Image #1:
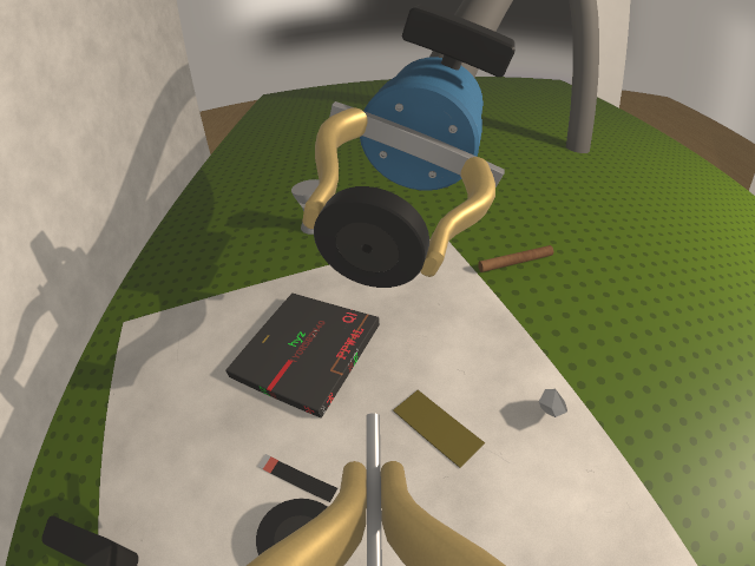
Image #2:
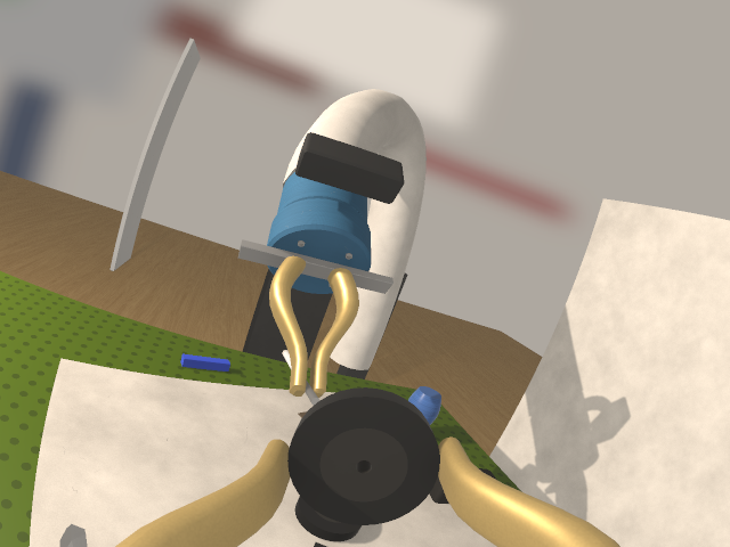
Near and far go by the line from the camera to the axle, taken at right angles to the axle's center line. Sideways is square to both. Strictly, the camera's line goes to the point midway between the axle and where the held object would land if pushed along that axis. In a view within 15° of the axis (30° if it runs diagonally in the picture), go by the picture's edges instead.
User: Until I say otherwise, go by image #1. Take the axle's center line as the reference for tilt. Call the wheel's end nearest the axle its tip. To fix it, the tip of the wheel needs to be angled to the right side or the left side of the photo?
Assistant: It needs to be angled to the right side.
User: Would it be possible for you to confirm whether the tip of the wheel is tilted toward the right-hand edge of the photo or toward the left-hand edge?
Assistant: It is tilted toward the left-hand edge.
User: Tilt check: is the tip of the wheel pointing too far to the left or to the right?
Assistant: left
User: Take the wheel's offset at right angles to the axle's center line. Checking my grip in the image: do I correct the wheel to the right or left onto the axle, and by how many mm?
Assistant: Right, 2 mm
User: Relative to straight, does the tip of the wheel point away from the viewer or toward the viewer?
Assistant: toward
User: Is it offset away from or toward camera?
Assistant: Toward
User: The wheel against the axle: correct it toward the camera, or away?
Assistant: away
